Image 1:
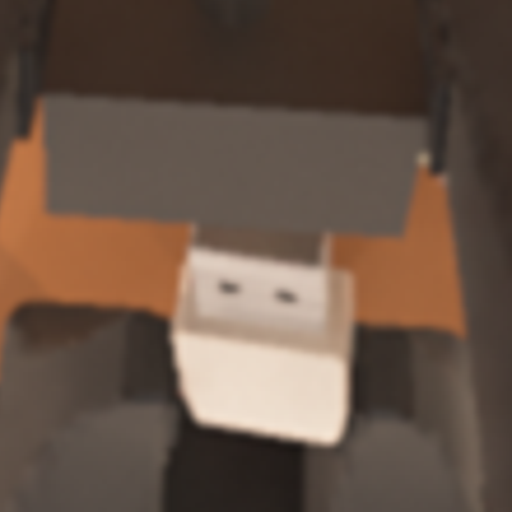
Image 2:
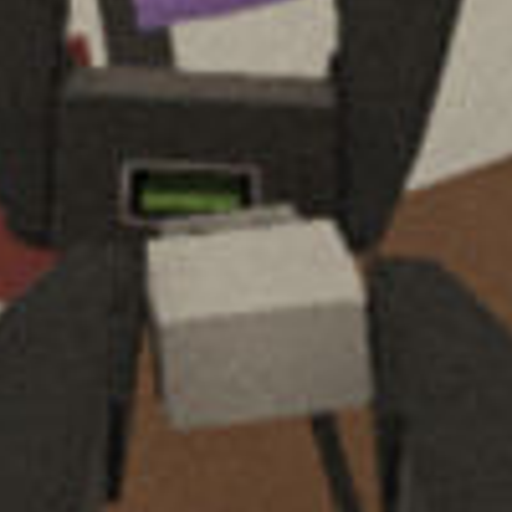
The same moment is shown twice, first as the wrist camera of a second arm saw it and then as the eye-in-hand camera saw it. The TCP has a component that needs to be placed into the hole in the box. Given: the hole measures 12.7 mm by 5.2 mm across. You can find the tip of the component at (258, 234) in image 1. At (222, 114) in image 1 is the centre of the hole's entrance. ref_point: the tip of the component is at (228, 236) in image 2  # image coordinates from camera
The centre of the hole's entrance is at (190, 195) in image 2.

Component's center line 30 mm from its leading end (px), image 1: (270, 389)
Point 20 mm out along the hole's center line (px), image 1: (210, 244)
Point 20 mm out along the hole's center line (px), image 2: (180, 249)
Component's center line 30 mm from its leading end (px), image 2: (266, 363)
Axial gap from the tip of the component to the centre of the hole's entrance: 16.8 mm
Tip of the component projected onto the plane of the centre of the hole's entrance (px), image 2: (231, 191)
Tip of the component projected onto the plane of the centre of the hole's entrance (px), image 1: (271, 123)

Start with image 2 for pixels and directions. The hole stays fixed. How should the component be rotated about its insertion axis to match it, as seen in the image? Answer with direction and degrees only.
clockwise 8 degrees

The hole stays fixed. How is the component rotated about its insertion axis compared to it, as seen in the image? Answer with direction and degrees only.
counterclockwise 8 degrees

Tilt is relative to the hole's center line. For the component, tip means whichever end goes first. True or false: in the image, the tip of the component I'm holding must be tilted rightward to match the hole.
True

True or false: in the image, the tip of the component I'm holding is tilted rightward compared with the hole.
False

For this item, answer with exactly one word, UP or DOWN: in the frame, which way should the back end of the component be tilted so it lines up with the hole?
UP

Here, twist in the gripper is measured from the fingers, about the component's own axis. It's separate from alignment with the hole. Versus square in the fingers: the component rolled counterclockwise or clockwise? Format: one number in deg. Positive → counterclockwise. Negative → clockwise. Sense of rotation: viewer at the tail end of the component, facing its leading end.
8

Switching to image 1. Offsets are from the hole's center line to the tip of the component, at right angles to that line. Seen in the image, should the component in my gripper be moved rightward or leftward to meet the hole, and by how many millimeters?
Leftward, 4.2 mm
